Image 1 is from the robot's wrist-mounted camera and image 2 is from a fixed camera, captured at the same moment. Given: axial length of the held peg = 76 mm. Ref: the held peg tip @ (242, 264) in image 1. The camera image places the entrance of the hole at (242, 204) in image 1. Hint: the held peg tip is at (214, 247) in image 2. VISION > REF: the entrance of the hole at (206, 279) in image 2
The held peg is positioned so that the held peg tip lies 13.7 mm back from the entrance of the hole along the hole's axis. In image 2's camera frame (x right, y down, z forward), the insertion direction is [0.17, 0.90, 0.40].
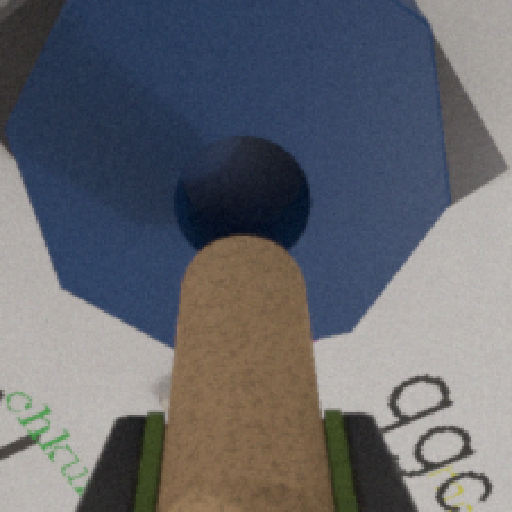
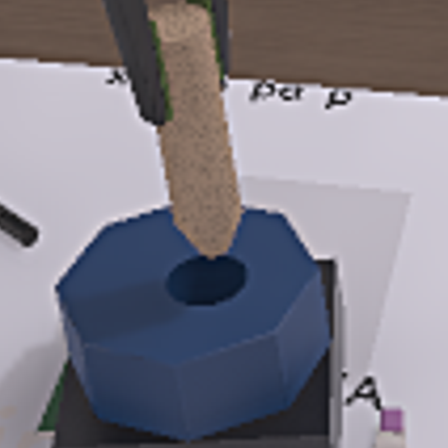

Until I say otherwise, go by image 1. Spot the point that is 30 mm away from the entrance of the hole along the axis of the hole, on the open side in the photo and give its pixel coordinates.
(243, 275)

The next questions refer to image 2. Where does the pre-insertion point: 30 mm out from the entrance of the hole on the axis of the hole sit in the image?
(191, 195)

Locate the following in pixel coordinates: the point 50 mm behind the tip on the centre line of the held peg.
(187, 101)

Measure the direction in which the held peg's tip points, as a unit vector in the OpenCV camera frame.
[0.17, 0.90, 0.40]

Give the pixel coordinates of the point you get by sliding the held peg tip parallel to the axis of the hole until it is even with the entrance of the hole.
(221, 285)

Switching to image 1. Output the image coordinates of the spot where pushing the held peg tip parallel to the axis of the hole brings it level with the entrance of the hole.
(242, 233)

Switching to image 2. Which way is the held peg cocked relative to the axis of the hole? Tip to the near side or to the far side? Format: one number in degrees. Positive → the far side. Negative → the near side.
0

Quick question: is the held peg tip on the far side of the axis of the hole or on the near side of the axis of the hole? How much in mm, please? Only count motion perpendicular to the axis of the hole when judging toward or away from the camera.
Near side, 3.9 mm

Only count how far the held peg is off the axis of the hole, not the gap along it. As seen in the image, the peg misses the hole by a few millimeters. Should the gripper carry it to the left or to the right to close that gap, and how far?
To the left, 3.7 mm

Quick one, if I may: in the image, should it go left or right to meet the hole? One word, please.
left

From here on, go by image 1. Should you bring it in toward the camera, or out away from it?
In toward the camera

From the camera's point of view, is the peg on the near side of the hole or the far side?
The far side.
